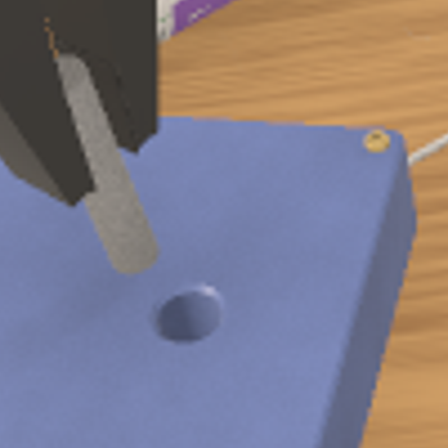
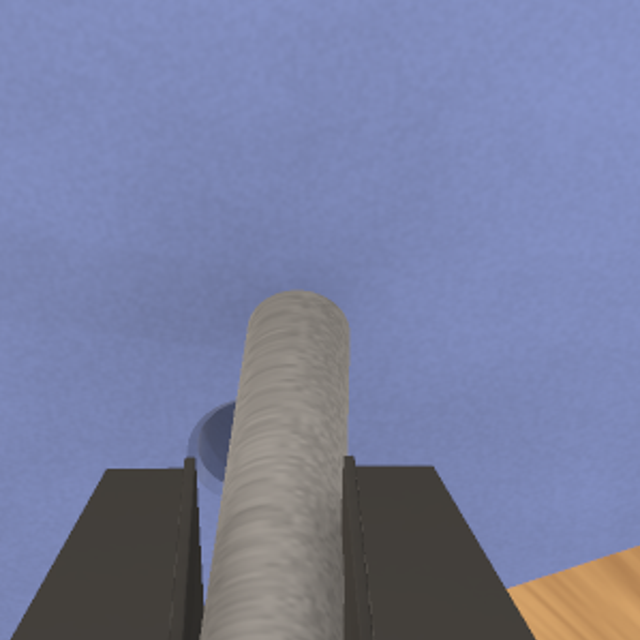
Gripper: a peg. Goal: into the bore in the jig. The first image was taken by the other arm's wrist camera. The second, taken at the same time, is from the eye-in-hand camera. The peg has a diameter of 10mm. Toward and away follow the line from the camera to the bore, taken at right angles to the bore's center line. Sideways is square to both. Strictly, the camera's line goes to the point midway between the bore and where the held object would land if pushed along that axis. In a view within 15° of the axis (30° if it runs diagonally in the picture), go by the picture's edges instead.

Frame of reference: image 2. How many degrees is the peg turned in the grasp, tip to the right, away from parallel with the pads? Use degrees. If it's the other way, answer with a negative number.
4
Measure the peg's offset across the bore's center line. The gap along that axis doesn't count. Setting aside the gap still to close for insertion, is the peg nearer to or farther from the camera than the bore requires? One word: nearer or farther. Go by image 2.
nearer
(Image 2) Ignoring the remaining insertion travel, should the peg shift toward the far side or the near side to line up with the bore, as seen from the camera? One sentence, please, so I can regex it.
It should shift toward the far side.
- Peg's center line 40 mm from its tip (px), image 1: (75, 114)
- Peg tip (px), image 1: (135, 254)
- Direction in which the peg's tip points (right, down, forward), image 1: [0.10, 0.73, 0.68]
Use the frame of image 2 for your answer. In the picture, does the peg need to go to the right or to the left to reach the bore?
It needs to go to the left.
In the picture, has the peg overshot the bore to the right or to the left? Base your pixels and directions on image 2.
It has overshot to the right.
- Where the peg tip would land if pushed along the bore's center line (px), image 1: (138, 264)
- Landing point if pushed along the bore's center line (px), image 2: (297, 317)
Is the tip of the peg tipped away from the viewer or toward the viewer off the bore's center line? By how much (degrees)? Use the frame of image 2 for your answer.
0 degrees
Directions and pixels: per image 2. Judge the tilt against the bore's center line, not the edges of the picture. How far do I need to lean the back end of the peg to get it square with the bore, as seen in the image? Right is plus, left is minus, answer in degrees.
4°
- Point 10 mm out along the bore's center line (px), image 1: (177, 278)
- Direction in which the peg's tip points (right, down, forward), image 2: [0.07, -0.55, 0.83]
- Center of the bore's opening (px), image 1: (188, 313)
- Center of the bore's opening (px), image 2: (257, 452)
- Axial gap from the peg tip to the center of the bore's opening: 2.9 mm
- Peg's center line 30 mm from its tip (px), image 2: (279, 555)
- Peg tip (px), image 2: (298, 333)
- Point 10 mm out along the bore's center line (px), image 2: (257, 517)
